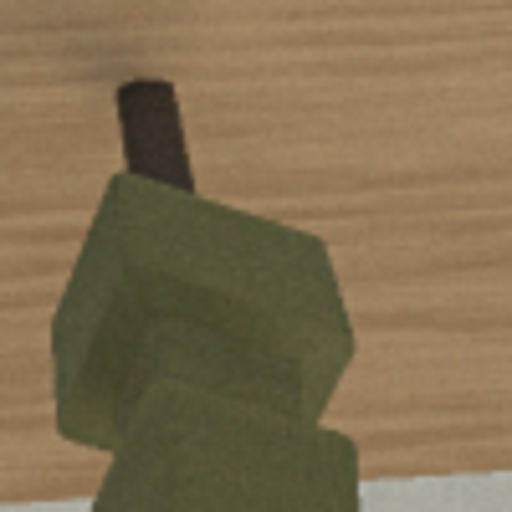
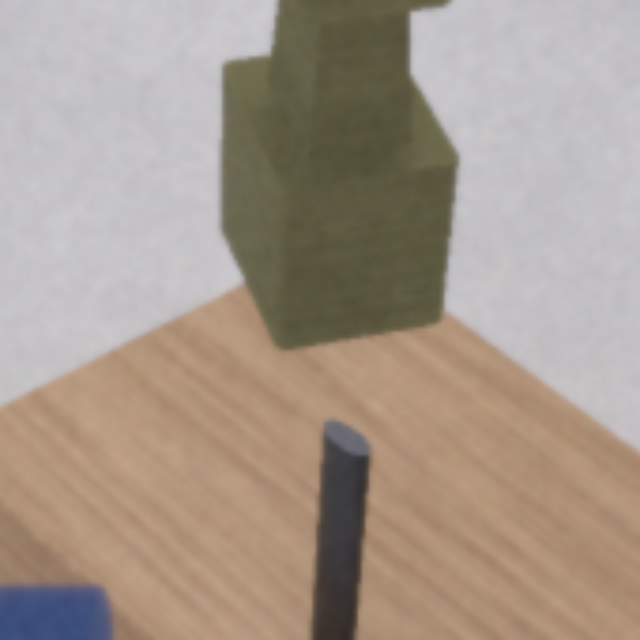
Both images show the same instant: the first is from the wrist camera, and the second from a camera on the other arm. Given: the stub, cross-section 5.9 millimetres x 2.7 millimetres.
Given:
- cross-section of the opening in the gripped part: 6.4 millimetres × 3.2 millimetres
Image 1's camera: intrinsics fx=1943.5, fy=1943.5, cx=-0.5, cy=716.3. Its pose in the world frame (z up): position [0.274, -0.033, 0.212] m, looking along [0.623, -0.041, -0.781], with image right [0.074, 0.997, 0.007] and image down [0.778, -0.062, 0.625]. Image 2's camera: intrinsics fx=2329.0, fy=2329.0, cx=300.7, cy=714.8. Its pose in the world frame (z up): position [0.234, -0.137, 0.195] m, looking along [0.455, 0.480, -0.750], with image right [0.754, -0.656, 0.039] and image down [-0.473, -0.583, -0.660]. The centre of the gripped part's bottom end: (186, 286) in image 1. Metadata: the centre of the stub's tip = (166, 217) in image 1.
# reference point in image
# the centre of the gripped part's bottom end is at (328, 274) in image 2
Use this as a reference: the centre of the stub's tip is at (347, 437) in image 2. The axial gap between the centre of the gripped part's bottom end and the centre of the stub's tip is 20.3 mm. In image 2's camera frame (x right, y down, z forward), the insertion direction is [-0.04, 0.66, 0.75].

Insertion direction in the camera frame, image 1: [-0.01, -0.62, 0.78]
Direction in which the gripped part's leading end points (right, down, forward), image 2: [-0.04, 0.66, 0.75]
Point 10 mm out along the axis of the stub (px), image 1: (175, 268)
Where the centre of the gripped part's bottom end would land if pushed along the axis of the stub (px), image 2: (318, 453)
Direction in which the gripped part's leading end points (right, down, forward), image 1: [-0.01, -0.62, 0.78]
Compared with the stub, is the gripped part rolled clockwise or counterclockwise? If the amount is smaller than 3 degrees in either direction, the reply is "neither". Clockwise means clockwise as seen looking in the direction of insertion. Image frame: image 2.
Clockwise
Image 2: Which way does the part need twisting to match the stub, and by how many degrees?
Counterclockwise, 24°
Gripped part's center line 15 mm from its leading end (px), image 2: (337, 122)
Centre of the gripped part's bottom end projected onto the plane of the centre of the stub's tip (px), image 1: (167, 180)
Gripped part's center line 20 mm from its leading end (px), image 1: (209, 415)
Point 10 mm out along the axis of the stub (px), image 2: (353, 352)
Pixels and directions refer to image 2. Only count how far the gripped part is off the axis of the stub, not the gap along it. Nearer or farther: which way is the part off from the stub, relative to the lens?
Nearer
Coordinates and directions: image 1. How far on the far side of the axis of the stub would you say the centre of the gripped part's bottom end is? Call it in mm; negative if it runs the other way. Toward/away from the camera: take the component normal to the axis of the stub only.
-3.4
